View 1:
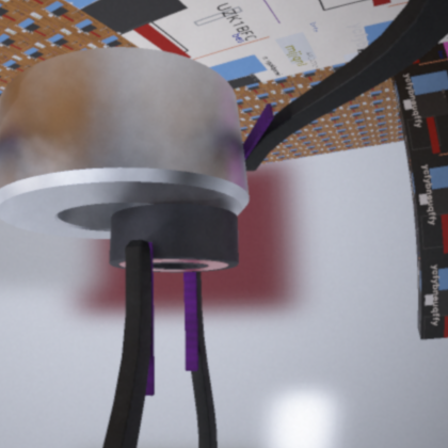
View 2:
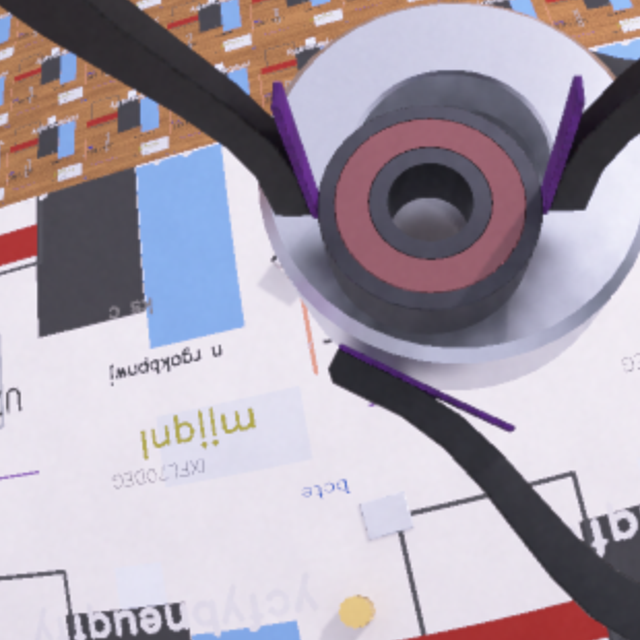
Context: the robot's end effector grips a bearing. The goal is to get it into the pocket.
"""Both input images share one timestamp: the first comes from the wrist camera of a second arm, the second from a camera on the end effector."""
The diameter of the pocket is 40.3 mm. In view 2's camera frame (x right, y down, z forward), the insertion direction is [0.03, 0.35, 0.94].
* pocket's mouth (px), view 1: (120, 219)
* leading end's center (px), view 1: (174, 220)
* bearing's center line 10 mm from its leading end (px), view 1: (174, 251)
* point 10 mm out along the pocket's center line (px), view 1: (120, 250)
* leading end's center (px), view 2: (428, 233)
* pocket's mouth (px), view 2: (452, 158)
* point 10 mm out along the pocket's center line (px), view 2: (453, 135)
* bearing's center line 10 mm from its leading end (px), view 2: (430, 212)
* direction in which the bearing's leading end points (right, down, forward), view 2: [0.00, 0.39, 0.92]
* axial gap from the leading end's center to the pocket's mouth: 1 mm
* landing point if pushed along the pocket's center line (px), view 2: (429, 235)
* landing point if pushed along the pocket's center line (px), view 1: (174, 216)
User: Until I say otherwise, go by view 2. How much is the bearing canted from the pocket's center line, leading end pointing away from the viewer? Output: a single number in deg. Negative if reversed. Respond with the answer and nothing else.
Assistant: -2.6
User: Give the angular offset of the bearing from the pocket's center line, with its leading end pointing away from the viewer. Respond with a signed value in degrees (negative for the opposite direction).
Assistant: -2.6
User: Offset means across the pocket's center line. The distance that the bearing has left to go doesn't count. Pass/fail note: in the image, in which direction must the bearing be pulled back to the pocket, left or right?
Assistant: Right
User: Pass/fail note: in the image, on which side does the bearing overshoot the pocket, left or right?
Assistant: Left
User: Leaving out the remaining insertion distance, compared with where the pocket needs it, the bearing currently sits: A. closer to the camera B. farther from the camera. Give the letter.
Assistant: A
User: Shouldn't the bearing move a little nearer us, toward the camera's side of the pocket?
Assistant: No
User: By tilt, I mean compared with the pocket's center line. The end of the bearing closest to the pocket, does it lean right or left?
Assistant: It leans left.
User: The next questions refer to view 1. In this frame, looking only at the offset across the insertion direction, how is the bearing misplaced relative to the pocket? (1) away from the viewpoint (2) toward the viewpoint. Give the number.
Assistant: 2
